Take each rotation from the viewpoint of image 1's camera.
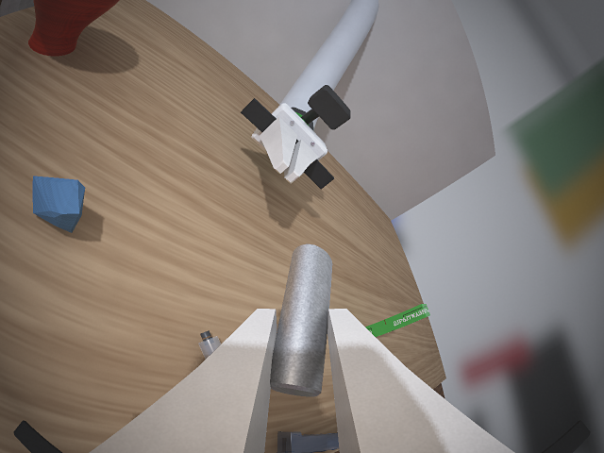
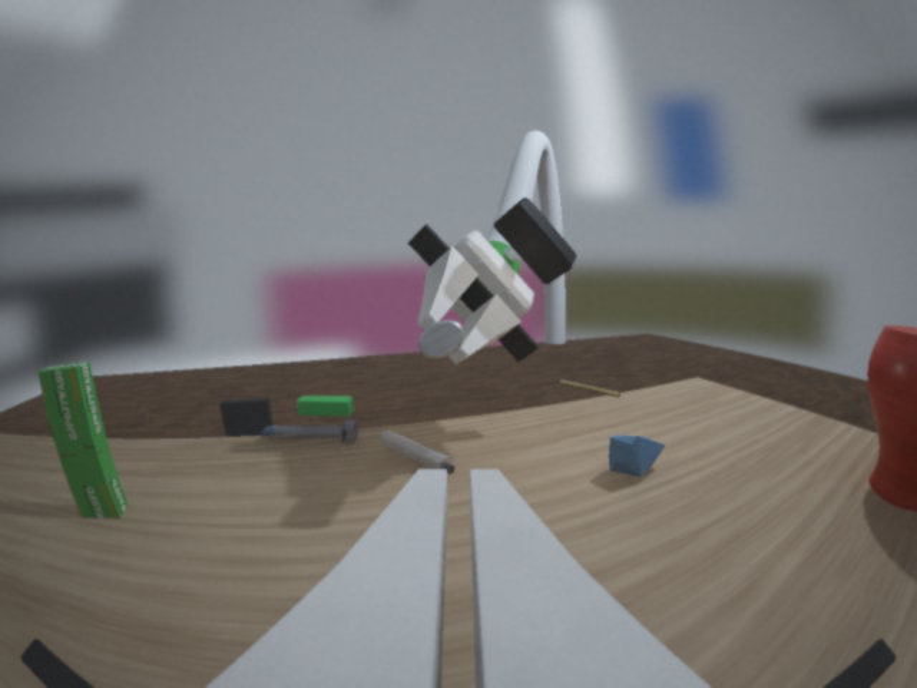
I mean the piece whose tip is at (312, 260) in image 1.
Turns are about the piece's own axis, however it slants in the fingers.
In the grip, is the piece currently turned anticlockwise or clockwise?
Anticlockwise
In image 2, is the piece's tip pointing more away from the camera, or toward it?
Toward
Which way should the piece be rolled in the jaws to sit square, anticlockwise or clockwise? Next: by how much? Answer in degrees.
Clockwise, 15°
